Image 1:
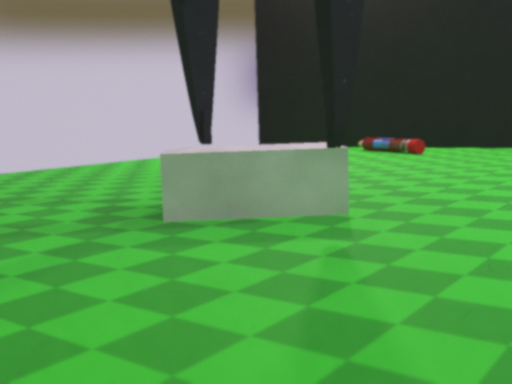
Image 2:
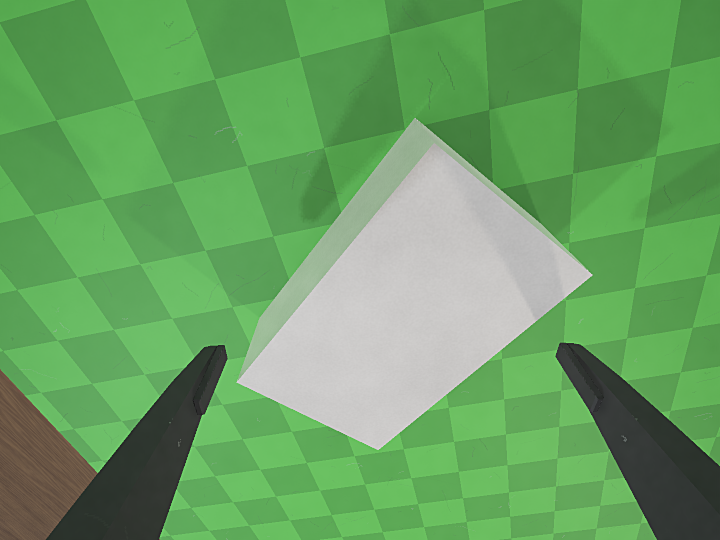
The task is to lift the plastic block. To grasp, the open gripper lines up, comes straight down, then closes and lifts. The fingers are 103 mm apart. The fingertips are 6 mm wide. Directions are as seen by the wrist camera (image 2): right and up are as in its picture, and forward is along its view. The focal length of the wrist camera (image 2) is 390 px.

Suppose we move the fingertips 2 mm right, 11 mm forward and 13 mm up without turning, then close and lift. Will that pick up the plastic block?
Yes.

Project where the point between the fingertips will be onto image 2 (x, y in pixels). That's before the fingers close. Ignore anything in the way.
(394, 305)
